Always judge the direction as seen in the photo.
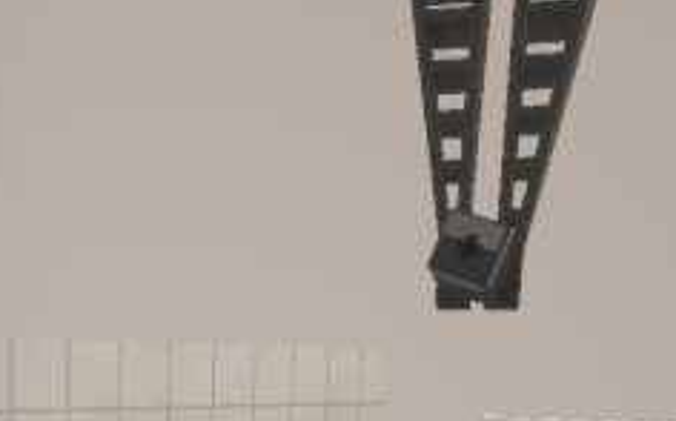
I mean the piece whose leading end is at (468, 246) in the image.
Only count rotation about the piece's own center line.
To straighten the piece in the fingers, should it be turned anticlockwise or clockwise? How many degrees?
anticlockwise, 19.1°
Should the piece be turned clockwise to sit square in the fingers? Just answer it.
no
